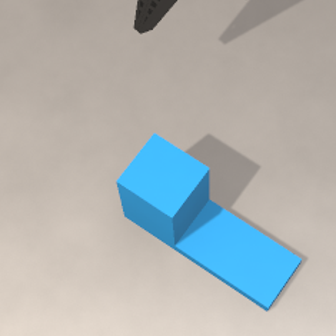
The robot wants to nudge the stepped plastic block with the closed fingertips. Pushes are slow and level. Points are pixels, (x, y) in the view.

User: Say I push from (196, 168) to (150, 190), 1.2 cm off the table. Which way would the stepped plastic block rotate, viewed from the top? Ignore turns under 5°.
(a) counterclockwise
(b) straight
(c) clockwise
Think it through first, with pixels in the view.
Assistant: In the view, it goes mostly left.
The center of mass is at (180, 206). Projected to the push's height, it's at (181, 214).
The push's line passes above the center of mass.
Pushing left, above the center of mass, turns it counterclockwise.
Answer: a
